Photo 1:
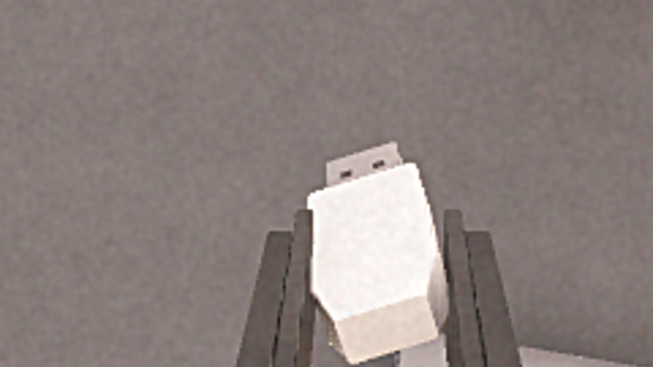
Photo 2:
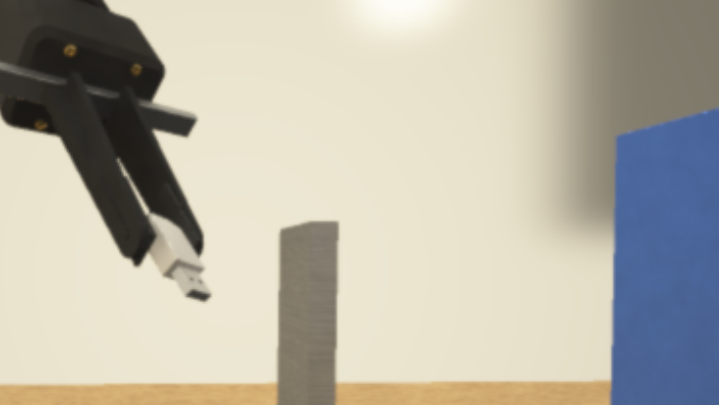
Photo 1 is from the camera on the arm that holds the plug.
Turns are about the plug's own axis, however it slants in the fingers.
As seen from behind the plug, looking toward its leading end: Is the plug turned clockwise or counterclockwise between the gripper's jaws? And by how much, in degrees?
counterclockwise, 16 degrees
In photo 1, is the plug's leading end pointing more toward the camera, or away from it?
away
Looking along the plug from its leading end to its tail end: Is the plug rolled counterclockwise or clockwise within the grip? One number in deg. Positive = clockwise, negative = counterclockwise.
16
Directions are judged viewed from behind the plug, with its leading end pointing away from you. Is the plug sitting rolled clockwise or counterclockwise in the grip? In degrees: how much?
counterclockwise, 16 degrees
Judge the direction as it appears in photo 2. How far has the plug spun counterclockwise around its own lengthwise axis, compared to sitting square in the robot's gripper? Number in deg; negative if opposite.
-16
